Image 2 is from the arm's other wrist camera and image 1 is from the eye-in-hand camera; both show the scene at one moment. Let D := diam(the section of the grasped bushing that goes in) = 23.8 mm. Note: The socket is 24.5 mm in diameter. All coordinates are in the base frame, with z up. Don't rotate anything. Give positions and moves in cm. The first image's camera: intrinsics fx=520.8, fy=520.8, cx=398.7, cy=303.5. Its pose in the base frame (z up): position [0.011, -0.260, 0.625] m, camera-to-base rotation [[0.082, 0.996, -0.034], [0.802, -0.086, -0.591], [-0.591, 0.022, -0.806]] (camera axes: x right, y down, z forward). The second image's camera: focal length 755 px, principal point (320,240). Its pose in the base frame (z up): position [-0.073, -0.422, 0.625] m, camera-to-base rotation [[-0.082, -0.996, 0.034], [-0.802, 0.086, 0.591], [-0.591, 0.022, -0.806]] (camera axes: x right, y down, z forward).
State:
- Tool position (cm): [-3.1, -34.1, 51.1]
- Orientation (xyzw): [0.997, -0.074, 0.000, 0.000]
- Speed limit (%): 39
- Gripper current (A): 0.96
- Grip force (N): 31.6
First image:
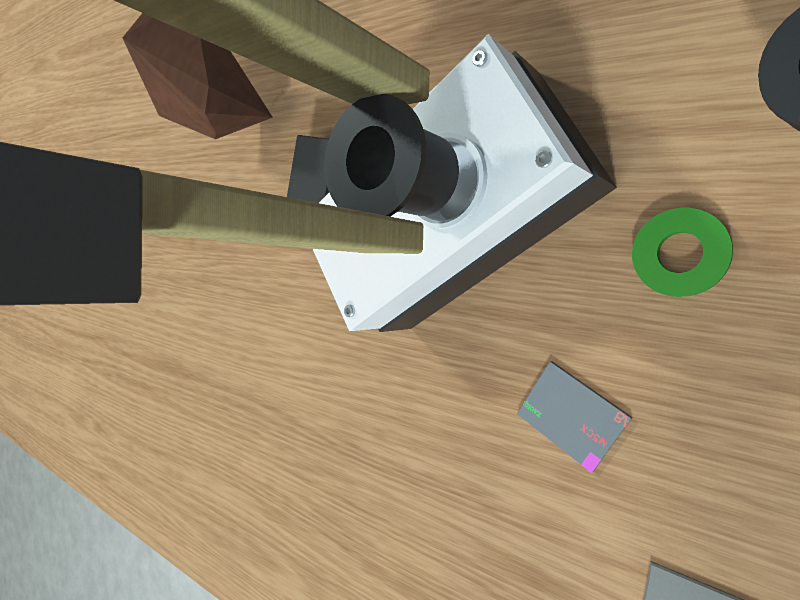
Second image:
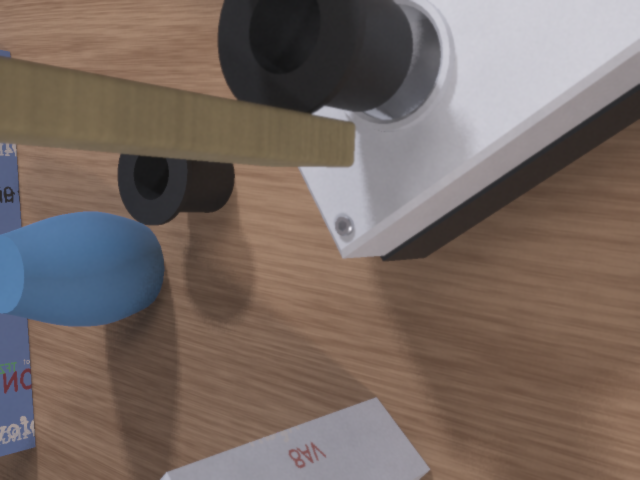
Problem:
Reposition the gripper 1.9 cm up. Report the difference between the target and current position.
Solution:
[0.0, 0.0, 1.9]
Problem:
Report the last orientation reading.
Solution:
[0.997, -0.074, 0.000, 0.000]
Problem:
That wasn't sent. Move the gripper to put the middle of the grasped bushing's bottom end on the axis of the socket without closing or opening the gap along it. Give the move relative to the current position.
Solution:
[0.0, 0.0, 0.0]
